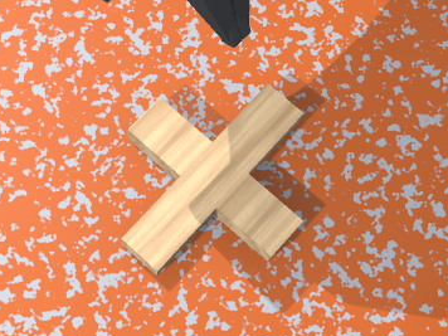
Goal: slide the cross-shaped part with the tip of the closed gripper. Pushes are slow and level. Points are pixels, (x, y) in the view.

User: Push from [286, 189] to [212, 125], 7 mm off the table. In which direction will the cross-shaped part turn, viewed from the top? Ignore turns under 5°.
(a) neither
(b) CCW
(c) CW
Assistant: b
